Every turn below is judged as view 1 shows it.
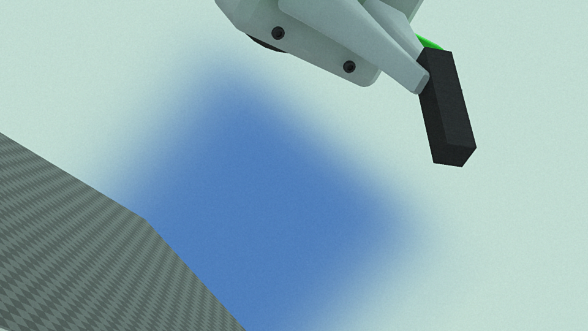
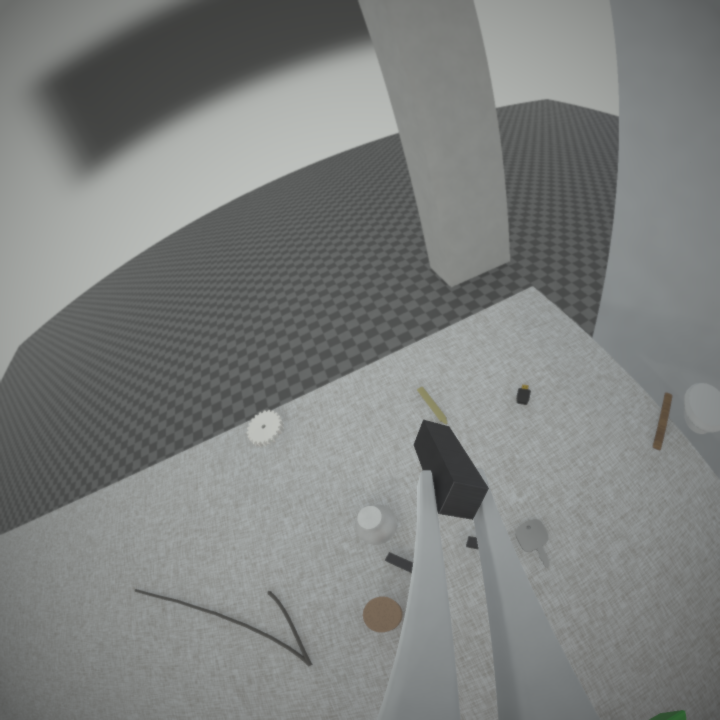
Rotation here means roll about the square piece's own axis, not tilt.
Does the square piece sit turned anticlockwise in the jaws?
Yes
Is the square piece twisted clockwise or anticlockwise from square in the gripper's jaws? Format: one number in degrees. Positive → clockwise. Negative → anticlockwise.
-17.1
